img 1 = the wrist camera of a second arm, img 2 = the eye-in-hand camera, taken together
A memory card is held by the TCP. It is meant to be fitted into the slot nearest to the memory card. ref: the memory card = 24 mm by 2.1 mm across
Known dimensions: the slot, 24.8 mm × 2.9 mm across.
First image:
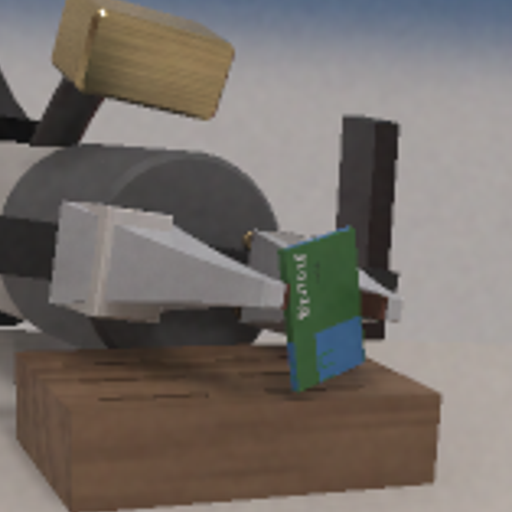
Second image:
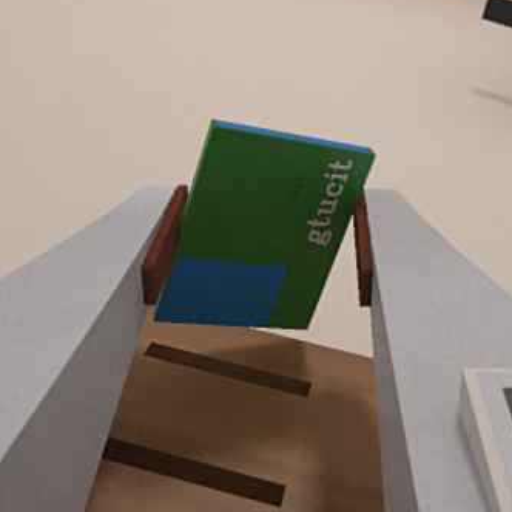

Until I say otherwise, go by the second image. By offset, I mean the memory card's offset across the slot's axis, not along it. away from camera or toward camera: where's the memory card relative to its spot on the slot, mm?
away from camera, 5 mm

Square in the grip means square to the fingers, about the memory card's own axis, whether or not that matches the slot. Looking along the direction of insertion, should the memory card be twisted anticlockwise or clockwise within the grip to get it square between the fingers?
clockwise

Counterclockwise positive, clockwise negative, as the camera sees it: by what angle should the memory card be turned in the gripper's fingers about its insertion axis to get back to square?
-17°

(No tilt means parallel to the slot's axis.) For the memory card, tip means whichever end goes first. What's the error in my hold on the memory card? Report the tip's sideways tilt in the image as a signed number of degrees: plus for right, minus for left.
-10°

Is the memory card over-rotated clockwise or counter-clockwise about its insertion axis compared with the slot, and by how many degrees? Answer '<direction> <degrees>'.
counter-clockwise 26
